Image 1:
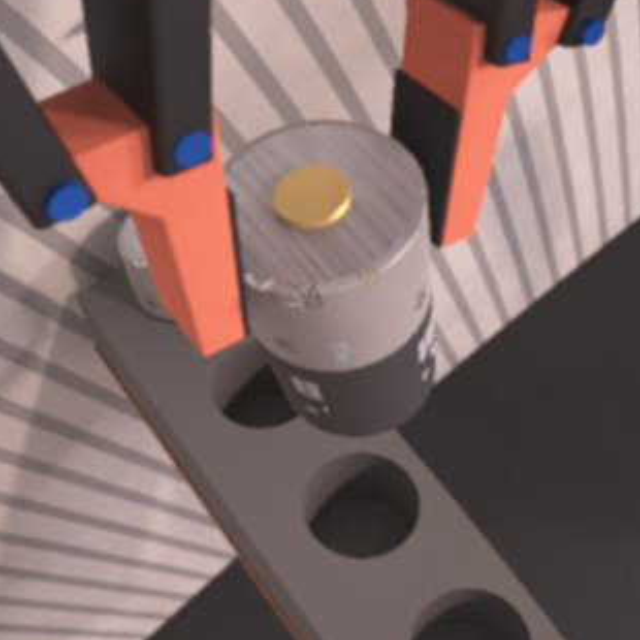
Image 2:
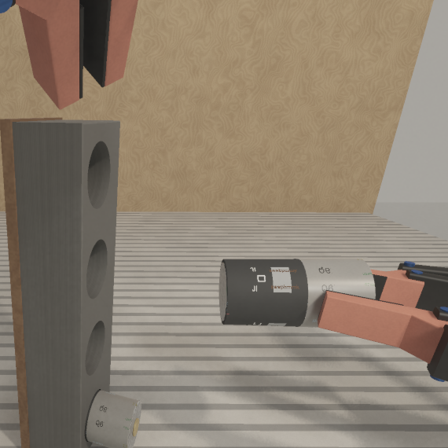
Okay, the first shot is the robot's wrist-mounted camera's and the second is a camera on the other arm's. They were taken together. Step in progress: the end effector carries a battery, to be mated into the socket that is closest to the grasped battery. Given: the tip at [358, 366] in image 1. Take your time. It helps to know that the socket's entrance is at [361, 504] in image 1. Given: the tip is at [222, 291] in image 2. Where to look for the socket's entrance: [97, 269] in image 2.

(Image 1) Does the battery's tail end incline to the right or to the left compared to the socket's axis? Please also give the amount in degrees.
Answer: 6 degrees left
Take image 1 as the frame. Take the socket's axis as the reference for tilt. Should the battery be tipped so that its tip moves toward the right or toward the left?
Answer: Its tip should move toward the left.
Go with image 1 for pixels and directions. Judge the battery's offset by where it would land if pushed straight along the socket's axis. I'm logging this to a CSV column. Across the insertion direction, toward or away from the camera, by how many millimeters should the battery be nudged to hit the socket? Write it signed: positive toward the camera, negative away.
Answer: 1.3
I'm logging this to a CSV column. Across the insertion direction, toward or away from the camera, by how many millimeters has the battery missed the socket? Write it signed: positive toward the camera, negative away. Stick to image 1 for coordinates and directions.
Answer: -1.3
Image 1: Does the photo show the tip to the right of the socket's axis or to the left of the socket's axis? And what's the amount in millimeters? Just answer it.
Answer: 0.9 mm left
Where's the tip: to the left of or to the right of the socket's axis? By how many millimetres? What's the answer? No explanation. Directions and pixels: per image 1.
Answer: 0.9 mm left
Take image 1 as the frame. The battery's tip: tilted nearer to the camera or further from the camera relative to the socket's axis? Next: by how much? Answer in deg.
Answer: 10 degrees further
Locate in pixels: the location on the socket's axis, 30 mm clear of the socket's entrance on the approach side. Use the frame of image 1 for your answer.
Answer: [361, 454]
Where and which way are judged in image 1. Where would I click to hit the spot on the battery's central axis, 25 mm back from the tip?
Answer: [343, 311]
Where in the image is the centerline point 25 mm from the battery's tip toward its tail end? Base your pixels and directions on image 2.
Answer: [276, 292]
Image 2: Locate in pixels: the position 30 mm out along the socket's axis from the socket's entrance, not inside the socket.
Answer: [149, 277]
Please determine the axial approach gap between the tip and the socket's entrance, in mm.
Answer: 67.3
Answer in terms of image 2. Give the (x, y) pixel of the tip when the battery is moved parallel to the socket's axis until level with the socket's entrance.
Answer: [97, 271]
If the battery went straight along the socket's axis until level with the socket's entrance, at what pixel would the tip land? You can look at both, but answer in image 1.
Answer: [358, 499]
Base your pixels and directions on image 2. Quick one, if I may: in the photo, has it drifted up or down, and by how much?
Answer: Down, 1.5 mm
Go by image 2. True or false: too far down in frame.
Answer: True
